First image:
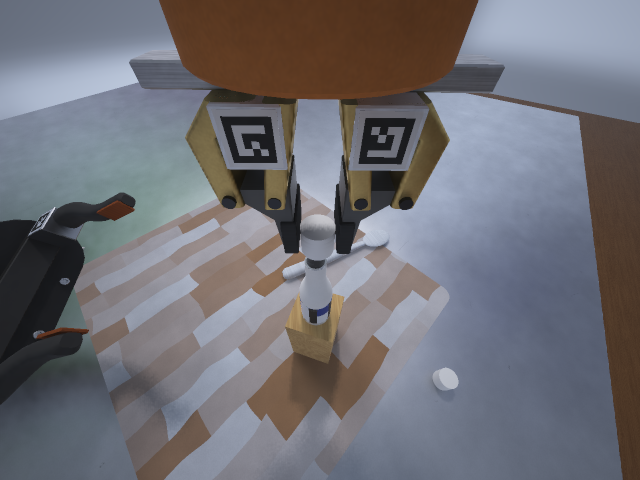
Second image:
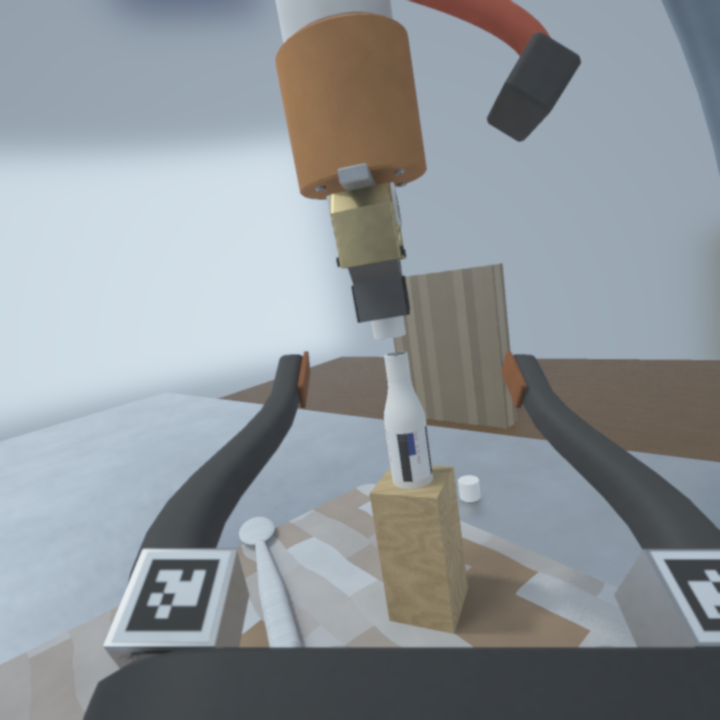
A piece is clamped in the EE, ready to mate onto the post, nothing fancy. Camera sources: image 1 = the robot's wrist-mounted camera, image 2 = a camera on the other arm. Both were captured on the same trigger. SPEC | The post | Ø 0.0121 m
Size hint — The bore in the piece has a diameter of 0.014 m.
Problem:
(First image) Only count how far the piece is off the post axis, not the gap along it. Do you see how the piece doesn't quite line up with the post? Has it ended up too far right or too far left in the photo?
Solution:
It's ended up too far right.

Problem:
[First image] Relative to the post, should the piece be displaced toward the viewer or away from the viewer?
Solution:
Toward the viewer

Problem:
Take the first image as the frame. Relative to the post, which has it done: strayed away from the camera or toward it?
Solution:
away

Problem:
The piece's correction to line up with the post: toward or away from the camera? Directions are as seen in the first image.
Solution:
Toward
